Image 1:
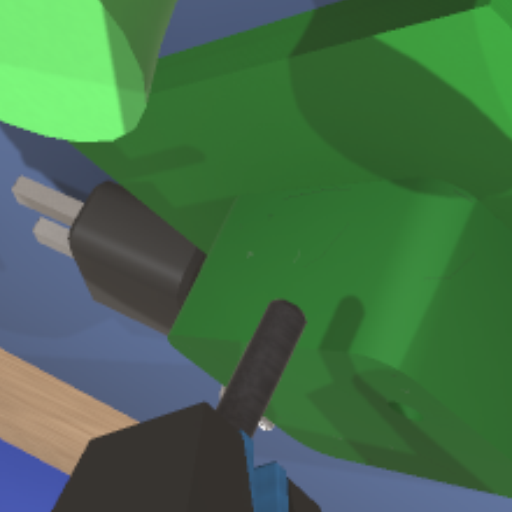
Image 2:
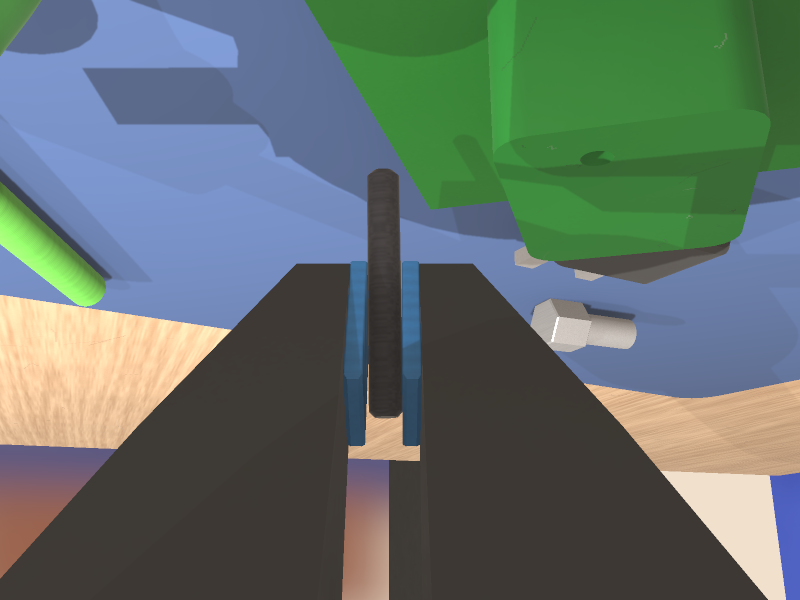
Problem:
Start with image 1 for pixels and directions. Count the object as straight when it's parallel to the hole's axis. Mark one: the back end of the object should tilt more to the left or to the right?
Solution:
right
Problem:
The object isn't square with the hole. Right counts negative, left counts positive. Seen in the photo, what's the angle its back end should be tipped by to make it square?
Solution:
-3°
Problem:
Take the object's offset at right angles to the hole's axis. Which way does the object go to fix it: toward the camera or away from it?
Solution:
Away from the camera, 26.9 mm.
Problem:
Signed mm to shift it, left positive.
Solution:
-16.9 mm
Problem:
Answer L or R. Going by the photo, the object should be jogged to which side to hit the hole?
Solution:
R
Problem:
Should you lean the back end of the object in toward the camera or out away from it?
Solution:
toward
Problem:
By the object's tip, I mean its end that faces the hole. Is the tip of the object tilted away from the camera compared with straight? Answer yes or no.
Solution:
no
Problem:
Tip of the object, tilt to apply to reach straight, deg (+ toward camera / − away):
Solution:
-3°
